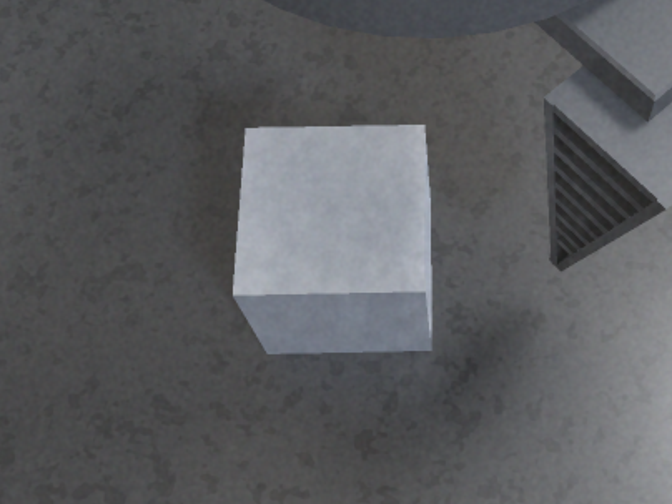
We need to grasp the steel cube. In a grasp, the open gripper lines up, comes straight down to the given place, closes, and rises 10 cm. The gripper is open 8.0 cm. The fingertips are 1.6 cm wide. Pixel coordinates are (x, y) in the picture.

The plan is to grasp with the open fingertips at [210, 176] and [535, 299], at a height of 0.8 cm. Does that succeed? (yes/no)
yes
